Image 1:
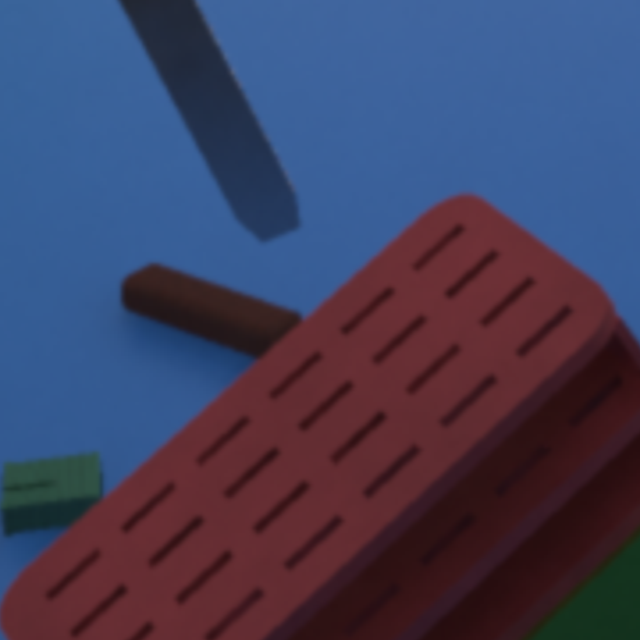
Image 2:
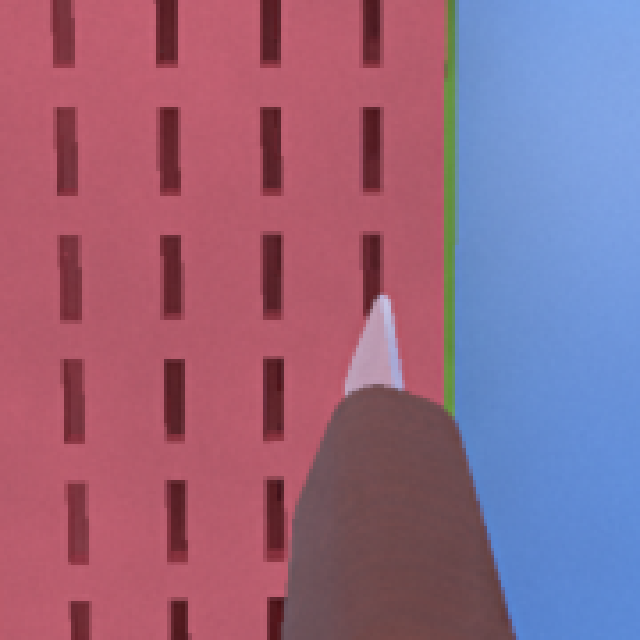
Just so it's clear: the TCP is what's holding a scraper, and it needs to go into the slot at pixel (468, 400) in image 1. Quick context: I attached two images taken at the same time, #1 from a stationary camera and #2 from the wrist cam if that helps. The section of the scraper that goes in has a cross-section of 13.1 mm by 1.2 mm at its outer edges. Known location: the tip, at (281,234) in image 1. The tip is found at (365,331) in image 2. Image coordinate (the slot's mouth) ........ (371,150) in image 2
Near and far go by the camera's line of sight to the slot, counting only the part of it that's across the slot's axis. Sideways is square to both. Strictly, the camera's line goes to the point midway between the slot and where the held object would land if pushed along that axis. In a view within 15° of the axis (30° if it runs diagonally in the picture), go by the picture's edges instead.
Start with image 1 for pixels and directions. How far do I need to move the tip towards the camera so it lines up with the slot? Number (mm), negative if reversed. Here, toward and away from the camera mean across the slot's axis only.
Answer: -2.8

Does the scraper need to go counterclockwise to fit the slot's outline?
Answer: Yes

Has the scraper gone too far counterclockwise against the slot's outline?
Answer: No

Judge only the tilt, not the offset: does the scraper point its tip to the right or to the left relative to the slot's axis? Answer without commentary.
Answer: Left

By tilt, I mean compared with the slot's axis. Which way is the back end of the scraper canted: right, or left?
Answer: It's canted right.

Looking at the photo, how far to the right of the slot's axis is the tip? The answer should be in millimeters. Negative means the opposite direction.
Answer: -9.2

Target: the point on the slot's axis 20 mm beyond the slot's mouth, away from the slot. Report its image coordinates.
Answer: (422,341)

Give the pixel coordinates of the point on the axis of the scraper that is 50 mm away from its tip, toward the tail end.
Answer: (180,43)

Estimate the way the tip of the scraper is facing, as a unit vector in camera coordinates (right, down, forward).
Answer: [0.35, 0.78, 0.52]

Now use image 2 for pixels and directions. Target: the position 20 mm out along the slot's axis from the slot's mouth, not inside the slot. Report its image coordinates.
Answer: (366,180)

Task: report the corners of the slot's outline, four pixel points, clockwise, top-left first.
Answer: (361,106), (382,106), (382,194), (361,194)

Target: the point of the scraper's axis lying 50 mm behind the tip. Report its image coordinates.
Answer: (372,419)

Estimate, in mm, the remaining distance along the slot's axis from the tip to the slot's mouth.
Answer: 64.5 mm

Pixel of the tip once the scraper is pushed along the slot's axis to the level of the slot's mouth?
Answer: (382,204)

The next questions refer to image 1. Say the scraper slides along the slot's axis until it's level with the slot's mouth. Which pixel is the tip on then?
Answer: (440,433)

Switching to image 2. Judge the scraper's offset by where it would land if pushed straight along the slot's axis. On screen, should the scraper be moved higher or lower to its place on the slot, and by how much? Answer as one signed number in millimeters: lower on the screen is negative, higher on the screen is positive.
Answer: +9.5 mm
